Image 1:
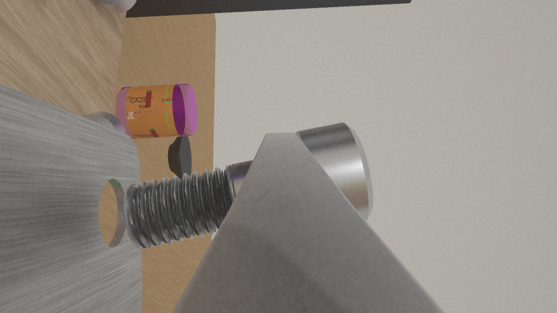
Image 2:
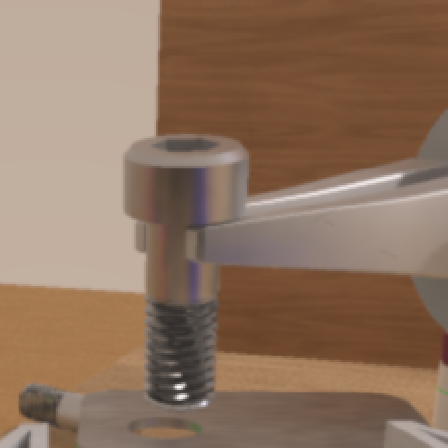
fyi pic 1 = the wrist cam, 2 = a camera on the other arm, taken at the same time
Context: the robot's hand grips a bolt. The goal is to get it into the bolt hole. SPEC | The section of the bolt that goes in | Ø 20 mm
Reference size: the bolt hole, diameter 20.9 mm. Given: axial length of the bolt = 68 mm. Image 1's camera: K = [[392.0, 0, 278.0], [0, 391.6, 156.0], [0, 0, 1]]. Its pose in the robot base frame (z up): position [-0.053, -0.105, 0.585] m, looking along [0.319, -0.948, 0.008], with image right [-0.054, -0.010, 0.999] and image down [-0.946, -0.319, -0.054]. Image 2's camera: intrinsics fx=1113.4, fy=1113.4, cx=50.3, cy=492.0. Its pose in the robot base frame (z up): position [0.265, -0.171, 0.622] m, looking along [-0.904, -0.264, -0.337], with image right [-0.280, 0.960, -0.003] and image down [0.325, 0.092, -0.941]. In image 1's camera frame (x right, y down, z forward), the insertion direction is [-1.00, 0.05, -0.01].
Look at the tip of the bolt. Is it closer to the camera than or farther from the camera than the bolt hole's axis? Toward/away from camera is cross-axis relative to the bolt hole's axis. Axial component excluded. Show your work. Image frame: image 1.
Image 1: tip at (135, 216), bolt hole at (113, 212)
Image 2: tip at (179, 398), bolt hole at (164, 427)
Let g be the gap along the axis, d the offset away from image 1's camera, and s the offset downward in image 1
s ≈ 1.7 mm
In image 1 it looks 5.8 mm out along the axis: 0.92 g + 0.38 d = 5.8
In image 2 it looks 4.0 mm across the axis (right is positive): -1.0 d - 0.02 s = 4.0
Solving: g = 8.0 mm, d = -4.0 mm
Answer: closer
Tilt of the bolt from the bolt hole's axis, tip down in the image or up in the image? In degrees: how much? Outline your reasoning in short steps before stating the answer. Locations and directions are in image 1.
Tip at (135, 216)
50 mm back along its center line: (300, 183)
If it were straight, that would be at (303, 207)
The difference has a component of 24.8 px up in the image
At about 3.36 px/mm, that's 24.8 / 3.36 = 7.4 mm
Its rear end leans asin(7.4 / 50) = 9° that way, so its tip points down in the image
Answer: 9° down
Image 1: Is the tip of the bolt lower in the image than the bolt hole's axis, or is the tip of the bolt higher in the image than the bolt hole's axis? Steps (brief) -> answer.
Tip at (135, 216), bolt hole at (113, 212)
Gap along the axis ≈ 8.0 mm
Pushed straight in, it lands at (108, 218)
Its miss has a component of 5.5 px down in the image
Scale that way ≈ 3.35 px/mm
Offset = 5.5 / 3.35 = 1.6 mm
Answer: lower
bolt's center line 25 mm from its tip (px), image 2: (181, 311)
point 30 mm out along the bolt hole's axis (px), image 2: (167, 319)
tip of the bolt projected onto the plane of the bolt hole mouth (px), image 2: (178, 426)
